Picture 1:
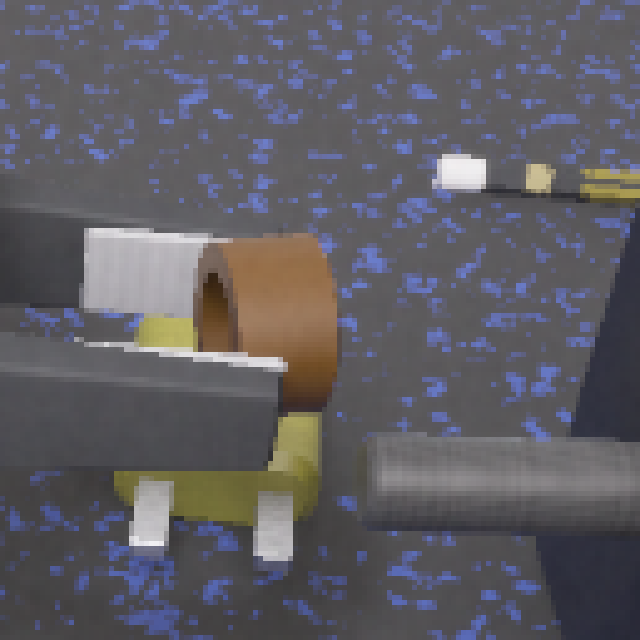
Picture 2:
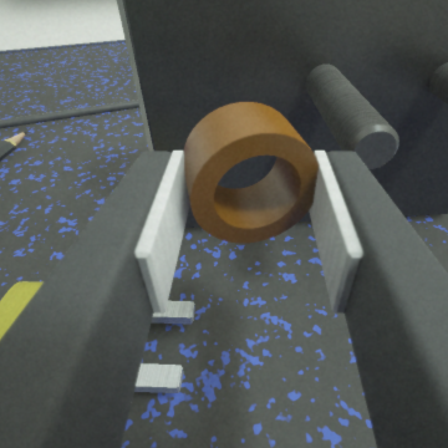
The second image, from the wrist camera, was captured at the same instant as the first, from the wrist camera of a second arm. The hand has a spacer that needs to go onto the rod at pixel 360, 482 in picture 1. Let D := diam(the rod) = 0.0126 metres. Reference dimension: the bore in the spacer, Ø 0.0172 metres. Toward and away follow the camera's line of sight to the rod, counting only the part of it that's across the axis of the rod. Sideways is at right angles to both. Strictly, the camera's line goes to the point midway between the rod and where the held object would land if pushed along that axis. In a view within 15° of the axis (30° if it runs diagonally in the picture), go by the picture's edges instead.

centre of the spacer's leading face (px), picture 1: (311, 323)
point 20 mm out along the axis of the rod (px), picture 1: (206, 477)
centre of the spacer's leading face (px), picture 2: (240, 157)
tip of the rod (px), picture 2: (374, 151)
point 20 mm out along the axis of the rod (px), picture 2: (414, 203)
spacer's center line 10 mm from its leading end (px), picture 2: (252, 182)
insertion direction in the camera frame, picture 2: [-0.08, -0.62, 0.78]
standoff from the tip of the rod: 3.4 mm
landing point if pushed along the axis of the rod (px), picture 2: (240, 149)
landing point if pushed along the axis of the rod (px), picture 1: (335, 324)

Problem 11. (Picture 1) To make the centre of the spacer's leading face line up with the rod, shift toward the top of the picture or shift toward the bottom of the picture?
down

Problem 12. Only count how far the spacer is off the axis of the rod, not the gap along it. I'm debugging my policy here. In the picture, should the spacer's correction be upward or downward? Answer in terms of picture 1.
Downward

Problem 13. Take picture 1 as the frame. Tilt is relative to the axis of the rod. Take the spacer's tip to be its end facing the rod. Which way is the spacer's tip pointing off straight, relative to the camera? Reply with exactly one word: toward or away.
away

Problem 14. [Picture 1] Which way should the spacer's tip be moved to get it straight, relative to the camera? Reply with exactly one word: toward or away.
toward

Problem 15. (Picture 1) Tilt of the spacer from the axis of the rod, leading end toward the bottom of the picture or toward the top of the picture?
up

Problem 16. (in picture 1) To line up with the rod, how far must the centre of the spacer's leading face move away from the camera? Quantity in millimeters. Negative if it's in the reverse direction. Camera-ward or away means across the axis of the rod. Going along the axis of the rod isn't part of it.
-24.4
